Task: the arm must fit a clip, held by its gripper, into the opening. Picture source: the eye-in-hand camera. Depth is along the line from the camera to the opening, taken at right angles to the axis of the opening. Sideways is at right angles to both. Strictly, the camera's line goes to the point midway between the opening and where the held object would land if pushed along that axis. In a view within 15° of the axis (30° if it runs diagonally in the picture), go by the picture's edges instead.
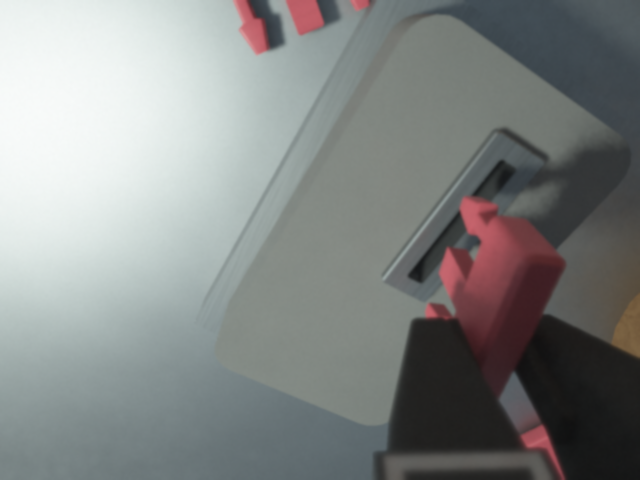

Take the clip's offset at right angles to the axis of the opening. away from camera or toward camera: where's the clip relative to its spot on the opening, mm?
away from camera, 2.6 mm
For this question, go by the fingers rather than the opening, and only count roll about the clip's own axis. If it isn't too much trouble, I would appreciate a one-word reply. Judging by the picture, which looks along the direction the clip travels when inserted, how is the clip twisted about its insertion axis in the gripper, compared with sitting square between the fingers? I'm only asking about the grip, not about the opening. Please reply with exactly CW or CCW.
CW
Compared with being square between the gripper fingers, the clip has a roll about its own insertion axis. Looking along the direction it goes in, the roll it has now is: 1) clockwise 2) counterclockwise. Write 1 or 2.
1
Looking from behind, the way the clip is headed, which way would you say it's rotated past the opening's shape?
Counterclockwise.
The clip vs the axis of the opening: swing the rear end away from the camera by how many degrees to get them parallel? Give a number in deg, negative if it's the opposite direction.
-1
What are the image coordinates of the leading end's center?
[452, 260]
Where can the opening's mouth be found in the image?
[458, 226]
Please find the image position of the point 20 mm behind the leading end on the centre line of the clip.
[479, 313]
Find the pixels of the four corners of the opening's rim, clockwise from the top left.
[501, 158], [518, 169], [421, 284], [405, 276]
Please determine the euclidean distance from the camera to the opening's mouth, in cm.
11.3 cm
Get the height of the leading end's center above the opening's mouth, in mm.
8.0
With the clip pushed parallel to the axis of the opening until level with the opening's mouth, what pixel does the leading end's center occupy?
[443, 244]
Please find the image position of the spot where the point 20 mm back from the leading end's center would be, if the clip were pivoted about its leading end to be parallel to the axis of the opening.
[479, 312]
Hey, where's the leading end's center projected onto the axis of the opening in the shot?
[468, 241]
